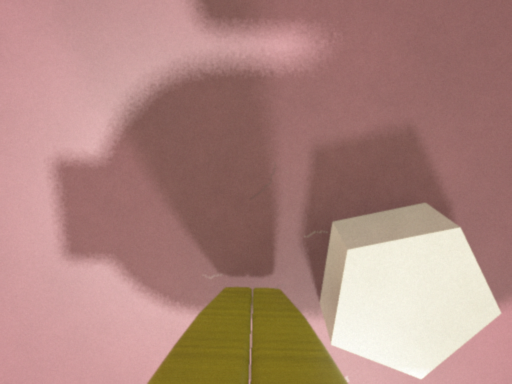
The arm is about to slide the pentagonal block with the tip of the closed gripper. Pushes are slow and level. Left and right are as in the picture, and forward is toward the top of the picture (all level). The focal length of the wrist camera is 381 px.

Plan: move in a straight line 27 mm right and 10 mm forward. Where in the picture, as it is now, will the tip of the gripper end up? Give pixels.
[362, 258]

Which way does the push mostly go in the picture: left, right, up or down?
right

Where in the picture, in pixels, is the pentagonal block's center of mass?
[398, 285]

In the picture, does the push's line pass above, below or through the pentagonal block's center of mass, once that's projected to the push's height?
Above it

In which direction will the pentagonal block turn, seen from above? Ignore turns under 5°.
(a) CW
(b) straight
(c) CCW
a

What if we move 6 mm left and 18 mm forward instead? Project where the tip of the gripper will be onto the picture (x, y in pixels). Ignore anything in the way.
[226, 229]

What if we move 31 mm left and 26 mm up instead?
[89, 365]
